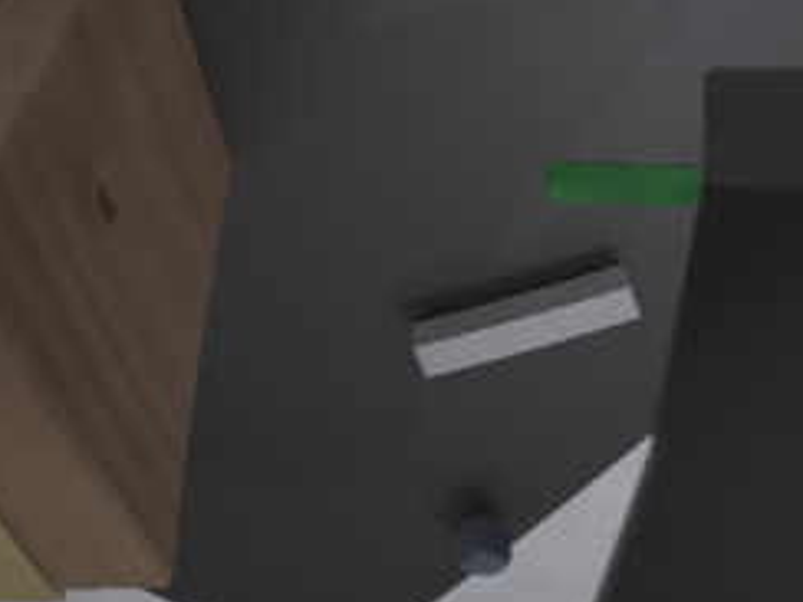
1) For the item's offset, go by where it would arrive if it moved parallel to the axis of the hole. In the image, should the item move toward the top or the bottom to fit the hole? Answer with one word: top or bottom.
top
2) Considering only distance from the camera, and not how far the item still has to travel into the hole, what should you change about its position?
Move it farther from the camera
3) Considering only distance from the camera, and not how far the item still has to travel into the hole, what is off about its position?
It is too close to the camera
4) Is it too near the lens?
Yes
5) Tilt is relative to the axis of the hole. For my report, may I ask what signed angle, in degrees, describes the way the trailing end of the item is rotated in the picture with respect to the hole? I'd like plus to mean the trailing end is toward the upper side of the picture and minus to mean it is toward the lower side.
-14°
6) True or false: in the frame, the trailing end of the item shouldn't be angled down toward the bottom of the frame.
True
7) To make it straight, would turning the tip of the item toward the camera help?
Yes
